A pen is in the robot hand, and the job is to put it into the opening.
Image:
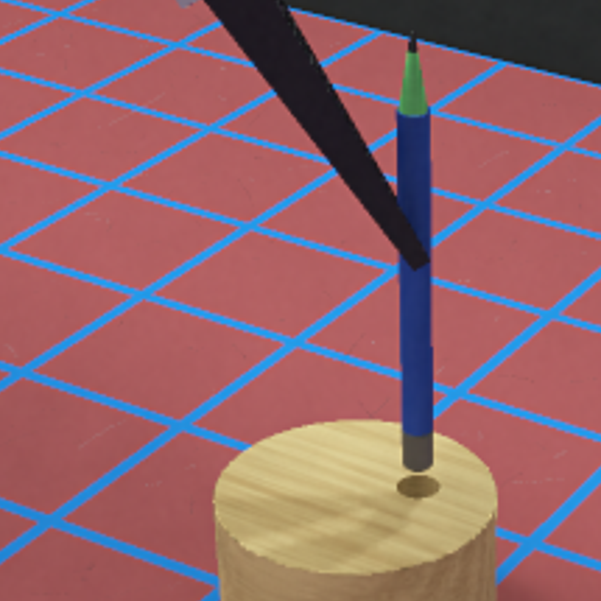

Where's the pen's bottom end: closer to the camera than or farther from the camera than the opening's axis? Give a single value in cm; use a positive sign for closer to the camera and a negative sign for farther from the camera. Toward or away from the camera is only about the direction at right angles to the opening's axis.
0.00

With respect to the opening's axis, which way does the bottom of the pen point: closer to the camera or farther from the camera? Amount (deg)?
0.0°
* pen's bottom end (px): [417, 466]
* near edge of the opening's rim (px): [418, 498]
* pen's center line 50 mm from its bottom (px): [415, 287]
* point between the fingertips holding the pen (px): [415, 252]
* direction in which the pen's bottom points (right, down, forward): [-0.05, 0.81, 0.58]
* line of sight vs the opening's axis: 57.2°
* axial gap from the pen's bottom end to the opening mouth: 0.60 cm
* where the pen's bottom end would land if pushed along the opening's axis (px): [418, 486]
